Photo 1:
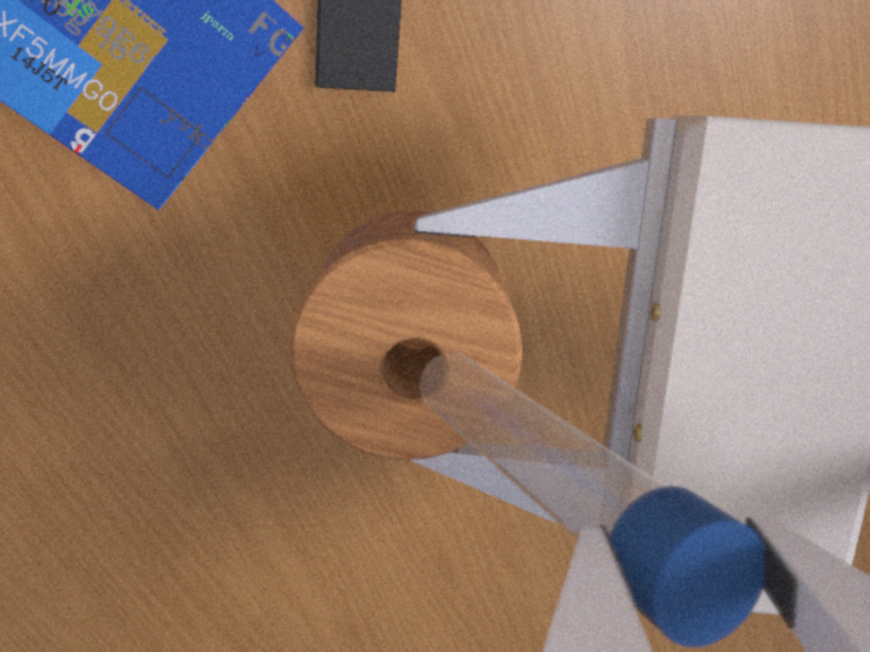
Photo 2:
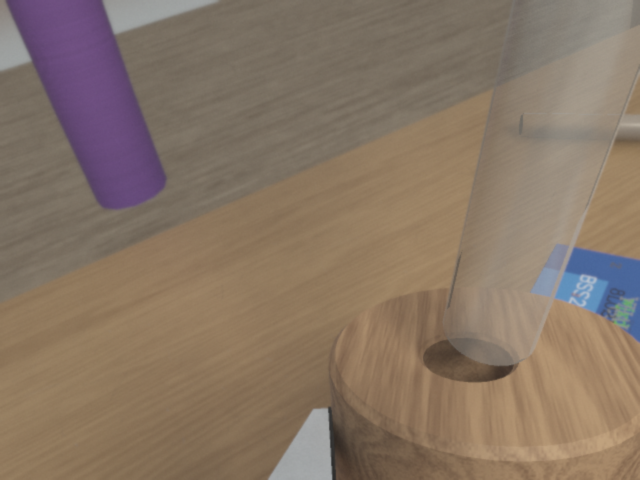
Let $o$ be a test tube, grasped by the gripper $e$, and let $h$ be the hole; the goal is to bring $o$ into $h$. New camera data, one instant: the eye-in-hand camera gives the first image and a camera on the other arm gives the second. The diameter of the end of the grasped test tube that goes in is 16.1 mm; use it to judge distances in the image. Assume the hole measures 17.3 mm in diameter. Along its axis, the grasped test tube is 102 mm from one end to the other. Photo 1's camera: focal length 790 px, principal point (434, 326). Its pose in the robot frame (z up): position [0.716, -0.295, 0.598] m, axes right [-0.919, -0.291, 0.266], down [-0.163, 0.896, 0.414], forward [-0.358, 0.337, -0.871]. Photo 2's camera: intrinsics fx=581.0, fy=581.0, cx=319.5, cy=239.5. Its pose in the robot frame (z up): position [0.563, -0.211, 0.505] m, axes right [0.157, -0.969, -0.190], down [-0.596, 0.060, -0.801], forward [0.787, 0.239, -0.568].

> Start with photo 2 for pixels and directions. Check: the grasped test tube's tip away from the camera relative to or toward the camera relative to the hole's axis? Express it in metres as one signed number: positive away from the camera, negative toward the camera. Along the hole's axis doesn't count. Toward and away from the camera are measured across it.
-0.0084

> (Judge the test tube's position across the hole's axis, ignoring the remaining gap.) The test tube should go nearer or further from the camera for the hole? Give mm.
Further, 8.4 mm.

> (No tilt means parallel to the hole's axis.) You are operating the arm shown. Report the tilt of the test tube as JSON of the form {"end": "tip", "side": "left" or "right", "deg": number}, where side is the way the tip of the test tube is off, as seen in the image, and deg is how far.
{"end": "tip", "side": "left", "deg": 10}

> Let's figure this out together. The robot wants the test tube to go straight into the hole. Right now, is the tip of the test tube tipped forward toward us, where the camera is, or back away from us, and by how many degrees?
Back away from us, 18 degrees.
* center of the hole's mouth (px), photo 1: (413, 370)
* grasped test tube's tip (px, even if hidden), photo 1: (448, 381)
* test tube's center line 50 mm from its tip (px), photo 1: (539, 451)
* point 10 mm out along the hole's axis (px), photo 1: (412, 383)
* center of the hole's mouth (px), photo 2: (467, 355)
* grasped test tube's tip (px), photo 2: (487, 333)
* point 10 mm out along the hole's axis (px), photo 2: (468, 308)
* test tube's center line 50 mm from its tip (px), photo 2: (570, 54)
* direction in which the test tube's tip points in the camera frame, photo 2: [-0.02, 0.78, 0.63]
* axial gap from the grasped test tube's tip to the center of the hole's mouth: 0.0096 m
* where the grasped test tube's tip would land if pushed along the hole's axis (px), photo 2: (486, 380)
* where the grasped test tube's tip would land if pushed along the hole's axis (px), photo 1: (447, 369)

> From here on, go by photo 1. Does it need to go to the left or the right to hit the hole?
left

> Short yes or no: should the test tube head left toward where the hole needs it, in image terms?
Yes
